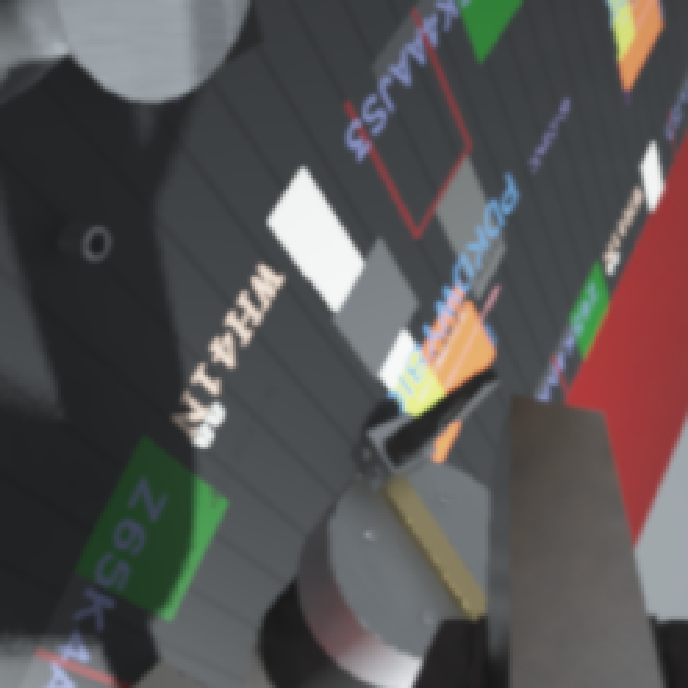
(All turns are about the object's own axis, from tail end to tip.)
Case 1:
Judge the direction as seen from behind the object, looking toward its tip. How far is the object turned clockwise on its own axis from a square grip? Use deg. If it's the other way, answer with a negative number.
13
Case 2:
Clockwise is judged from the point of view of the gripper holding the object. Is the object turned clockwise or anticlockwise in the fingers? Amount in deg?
13 degrees clockwise
